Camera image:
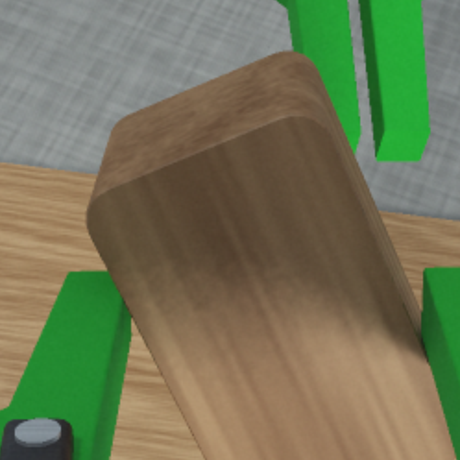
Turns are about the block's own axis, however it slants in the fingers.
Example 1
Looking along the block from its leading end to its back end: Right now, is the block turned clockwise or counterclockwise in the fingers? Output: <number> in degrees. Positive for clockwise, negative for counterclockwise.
22.8
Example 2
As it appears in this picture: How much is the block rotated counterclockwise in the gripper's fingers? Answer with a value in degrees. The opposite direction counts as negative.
22.8
